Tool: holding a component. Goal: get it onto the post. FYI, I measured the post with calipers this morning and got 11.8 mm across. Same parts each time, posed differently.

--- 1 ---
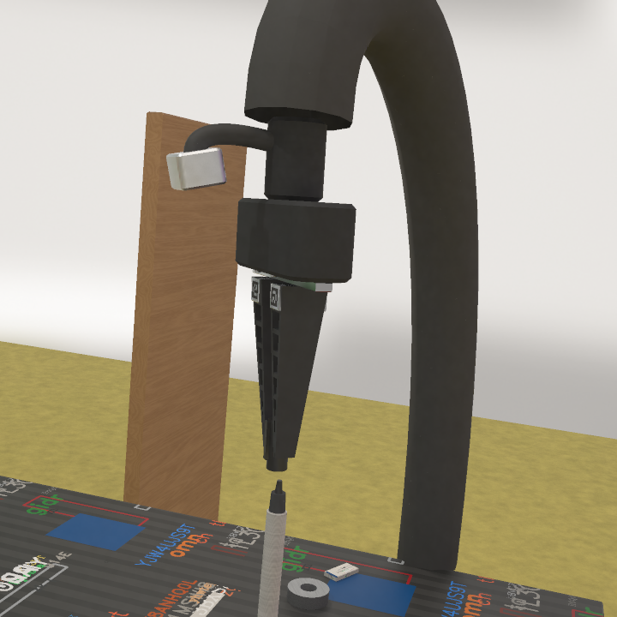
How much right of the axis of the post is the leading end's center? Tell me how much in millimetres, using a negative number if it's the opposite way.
-2.9

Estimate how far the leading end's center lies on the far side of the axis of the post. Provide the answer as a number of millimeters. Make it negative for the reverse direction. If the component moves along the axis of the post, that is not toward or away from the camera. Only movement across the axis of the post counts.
0.6

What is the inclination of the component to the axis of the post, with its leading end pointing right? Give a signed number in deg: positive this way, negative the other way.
2

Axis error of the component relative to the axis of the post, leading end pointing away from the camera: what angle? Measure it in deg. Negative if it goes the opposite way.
-1

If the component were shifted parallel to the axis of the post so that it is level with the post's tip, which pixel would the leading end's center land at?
(275, 479)

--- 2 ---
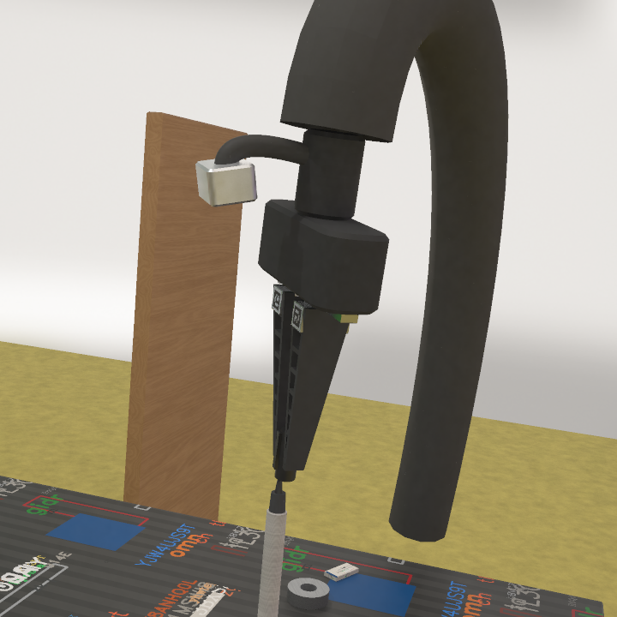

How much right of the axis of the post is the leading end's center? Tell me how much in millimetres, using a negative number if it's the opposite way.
3.5

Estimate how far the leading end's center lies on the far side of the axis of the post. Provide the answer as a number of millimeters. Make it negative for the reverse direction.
2.1

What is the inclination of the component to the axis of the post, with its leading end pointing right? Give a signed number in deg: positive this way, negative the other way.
-3

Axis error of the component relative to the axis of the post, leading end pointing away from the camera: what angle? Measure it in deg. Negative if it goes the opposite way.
6

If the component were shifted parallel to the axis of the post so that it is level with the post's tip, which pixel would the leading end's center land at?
(284, 479)

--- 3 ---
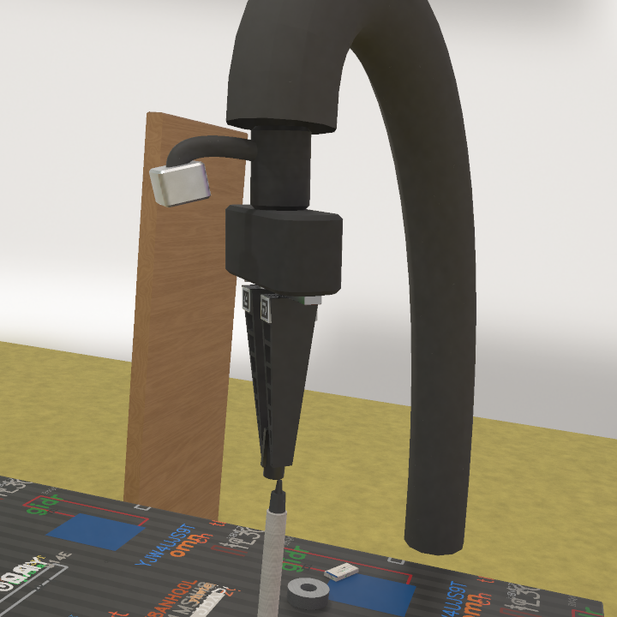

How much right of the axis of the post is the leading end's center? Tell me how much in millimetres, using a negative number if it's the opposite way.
-4.7

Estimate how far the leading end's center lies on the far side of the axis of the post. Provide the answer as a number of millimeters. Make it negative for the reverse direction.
1.6

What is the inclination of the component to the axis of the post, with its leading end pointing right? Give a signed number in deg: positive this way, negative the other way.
-1

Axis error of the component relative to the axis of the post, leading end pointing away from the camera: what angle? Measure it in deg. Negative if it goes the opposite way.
2

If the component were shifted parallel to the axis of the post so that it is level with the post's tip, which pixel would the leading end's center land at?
(273, 479)

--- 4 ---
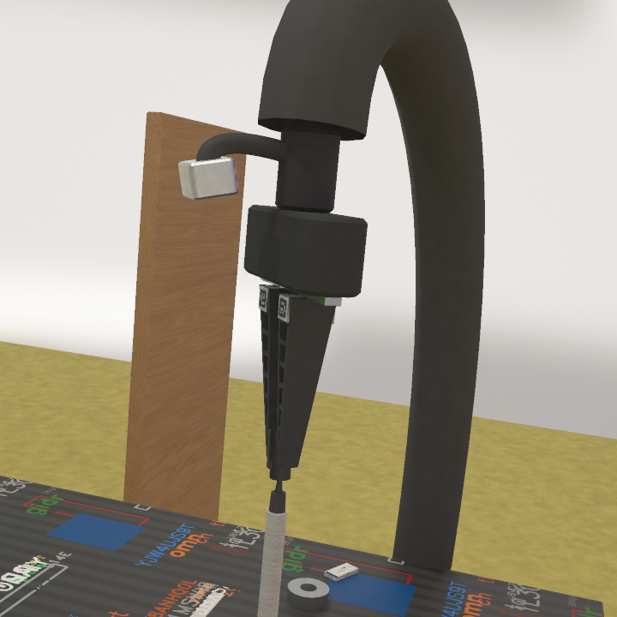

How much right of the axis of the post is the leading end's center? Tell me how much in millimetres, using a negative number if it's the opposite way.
0.1

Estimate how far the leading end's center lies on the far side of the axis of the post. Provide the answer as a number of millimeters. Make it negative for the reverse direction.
-0.2

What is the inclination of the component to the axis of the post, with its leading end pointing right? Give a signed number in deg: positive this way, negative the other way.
2

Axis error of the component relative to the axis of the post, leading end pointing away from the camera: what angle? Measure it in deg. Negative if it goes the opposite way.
-4

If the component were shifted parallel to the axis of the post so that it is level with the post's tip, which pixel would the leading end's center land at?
(279, 480)

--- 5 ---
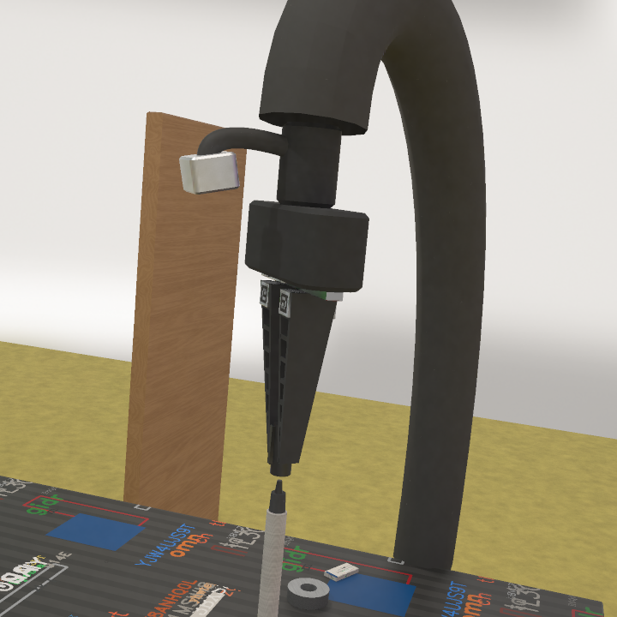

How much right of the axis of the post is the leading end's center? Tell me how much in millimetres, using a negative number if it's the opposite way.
0.0

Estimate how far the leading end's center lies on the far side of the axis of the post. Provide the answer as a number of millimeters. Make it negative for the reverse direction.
0.0

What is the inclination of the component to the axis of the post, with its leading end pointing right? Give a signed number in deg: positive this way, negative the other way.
0

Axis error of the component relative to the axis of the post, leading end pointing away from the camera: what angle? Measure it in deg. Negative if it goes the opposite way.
0

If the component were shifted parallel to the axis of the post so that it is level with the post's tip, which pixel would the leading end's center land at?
(279, 480)

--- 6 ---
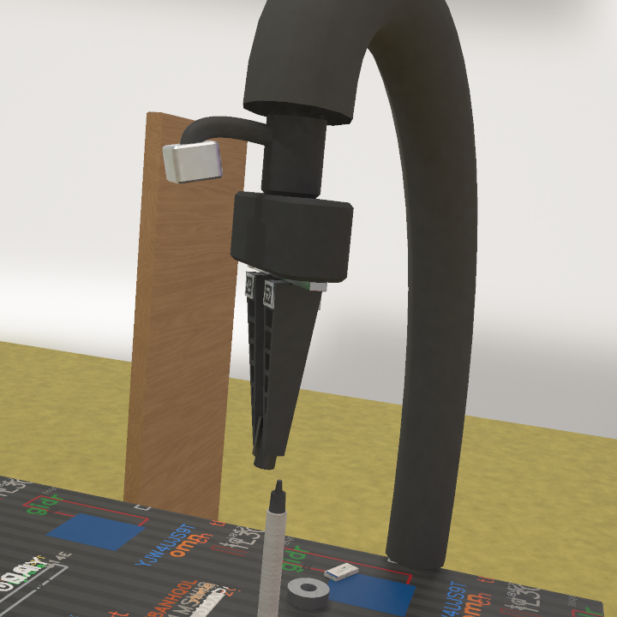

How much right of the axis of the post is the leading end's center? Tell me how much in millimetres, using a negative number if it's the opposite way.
-11.9

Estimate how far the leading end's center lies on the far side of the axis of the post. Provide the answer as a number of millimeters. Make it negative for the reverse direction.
-5.1

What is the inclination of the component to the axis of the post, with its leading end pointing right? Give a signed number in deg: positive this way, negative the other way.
-6

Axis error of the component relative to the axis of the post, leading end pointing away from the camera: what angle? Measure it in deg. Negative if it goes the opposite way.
-2

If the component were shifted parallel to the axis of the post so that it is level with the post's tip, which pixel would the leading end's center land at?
(262, 481)

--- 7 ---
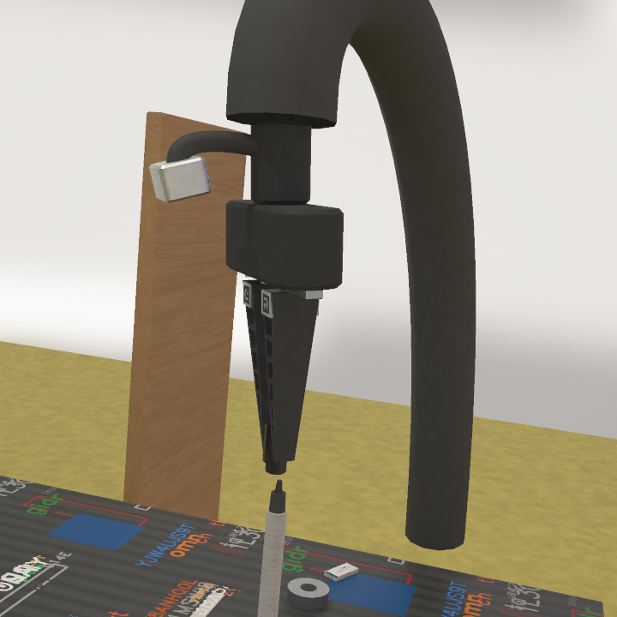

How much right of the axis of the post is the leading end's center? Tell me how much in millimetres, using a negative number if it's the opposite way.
-3.5

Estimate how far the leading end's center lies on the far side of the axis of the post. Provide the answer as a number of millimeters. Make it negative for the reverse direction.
3.2

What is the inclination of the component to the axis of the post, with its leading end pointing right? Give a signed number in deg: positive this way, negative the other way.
1

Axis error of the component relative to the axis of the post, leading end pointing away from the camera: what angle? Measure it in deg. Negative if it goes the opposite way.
5

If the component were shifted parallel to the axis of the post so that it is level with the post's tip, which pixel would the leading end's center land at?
(274, 478)

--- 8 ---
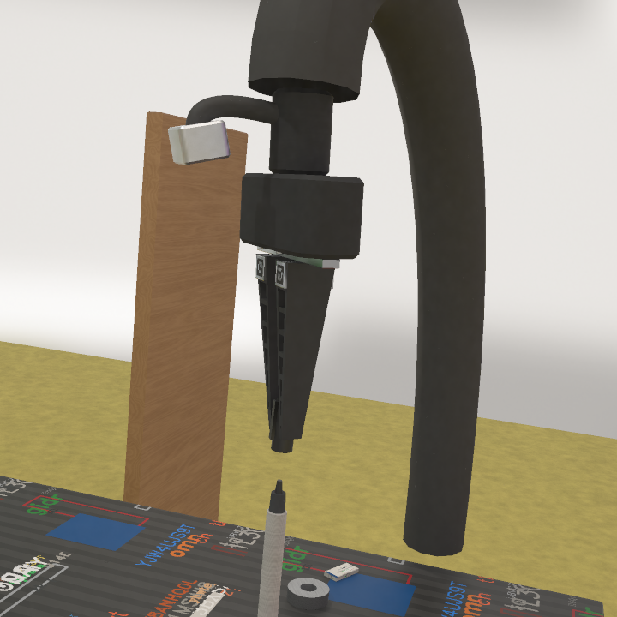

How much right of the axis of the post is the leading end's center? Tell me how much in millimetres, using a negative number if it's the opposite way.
-0.5

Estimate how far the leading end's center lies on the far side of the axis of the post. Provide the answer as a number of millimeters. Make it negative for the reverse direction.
-9.2

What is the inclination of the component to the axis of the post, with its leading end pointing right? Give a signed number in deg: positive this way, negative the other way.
-2

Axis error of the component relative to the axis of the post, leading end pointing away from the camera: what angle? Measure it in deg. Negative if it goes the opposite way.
0

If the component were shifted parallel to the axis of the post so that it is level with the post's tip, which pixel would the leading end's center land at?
(278, 484)
